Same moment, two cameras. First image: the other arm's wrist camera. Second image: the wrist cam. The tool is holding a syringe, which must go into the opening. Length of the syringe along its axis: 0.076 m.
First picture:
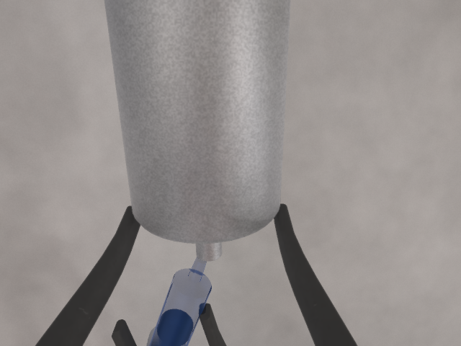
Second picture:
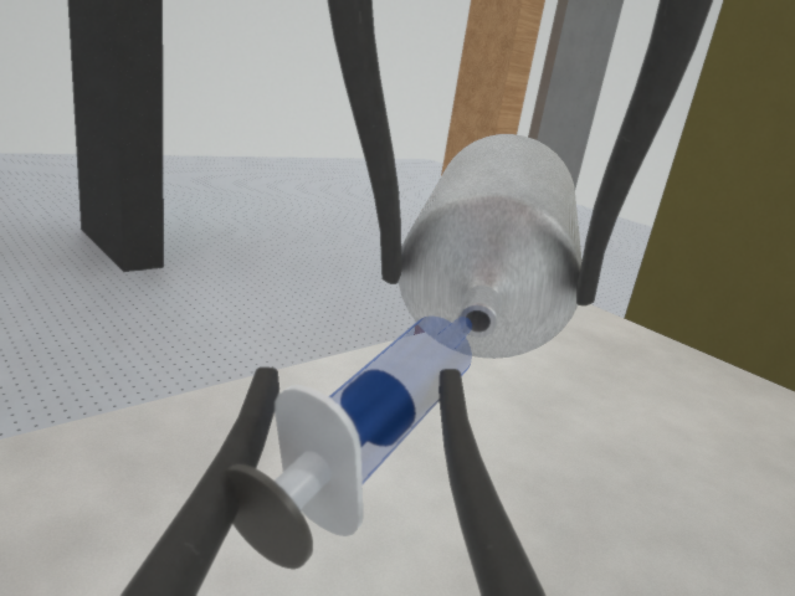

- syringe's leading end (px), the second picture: [464, 324]
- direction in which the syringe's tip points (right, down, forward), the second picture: [0.55, -0.41, 0.73]
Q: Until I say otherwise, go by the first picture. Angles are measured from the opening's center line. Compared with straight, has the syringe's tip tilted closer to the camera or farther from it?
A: Closer to the camera.
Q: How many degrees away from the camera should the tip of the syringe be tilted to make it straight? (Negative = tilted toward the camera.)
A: 3.1°
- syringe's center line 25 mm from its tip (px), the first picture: [184, 302]
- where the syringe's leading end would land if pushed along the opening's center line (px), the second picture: [465, 319]
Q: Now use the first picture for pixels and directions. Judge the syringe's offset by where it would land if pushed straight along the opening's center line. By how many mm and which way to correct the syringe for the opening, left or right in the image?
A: 3.3 mm right
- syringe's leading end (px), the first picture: [201, 259]
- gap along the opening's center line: 2.7 mm
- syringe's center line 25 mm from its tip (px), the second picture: [415, 371]
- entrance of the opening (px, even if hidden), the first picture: [209, 254]
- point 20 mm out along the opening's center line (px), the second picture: [468, 362]
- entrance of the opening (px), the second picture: [477, 321]
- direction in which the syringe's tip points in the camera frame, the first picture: [0.33, -0.87, -0.37]
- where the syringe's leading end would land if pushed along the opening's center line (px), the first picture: [201, 254]
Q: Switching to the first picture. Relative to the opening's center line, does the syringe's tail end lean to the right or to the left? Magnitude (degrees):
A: 19.7° left
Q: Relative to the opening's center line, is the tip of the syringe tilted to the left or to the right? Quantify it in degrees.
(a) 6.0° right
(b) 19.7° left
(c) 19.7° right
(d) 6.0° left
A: c
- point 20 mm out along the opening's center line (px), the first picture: [210, 292]
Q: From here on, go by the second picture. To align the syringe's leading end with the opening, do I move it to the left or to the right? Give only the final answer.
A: right
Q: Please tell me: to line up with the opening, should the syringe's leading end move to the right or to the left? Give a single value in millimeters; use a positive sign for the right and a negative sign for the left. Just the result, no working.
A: 3.3
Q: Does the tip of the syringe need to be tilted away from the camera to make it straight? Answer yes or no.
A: yes
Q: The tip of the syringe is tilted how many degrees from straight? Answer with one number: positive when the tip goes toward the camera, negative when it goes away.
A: +4.2°
